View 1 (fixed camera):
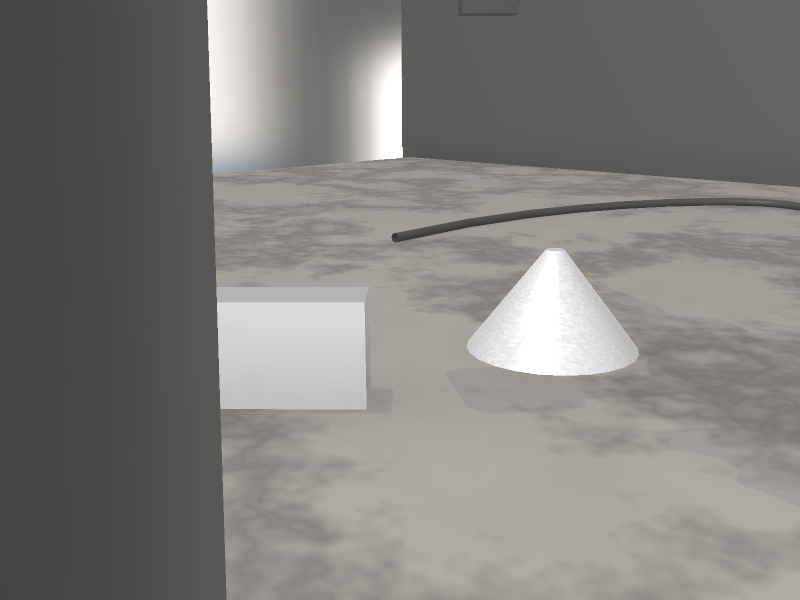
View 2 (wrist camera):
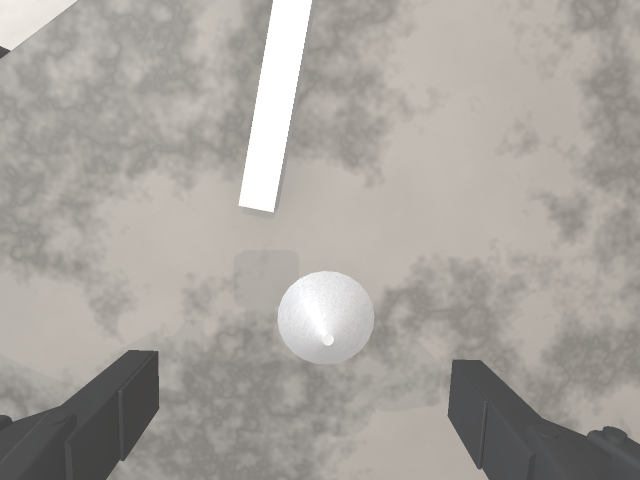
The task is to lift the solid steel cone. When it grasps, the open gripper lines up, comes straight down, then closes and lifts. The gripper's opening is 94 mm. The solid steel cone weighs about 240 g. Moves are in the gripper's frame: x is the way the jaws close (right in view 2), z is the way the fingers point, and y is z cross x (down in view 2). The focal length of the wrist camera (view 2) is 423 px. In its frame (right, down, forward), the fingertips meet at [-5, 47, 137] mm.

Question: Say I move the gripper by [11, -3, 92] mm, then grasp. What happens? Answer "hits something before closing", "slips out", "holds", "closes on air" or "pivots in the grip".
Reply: slips out

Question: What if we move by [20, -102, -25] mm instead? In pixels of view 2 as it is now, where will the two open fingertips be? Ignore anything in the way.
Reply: [200, 12] and [603, 31]

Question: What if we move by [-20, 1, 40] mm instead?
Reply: [144, 335] and [371, 342]

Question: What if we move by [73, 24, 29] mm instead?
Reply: [368, 408] and [600, 414]

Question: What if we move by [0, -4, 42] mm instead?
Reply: [194, 324] and [418, 331]

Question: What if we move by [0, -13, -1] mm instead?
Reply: [156, 343] and [454, 352]

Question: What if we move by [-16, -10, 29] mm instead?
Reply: [144, 318] and [388, 326]

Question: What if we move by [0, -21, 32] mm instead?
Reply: [187, 290] and [428, 298]
